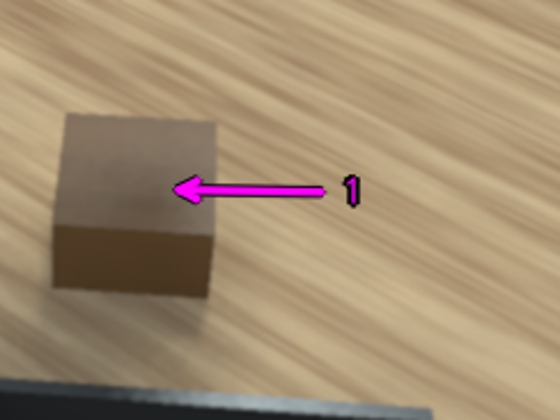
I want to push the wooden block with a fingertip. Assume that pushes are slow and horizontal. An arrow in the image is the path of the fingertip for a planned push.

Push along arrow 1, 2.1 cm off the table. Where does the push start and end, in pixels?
From (321, 192) to (178, 189)

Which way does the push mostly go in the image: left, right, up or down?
left

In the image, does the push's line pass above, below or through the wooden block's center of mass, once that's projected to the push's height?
Through it

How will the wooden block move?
It slides along with almost no turn.
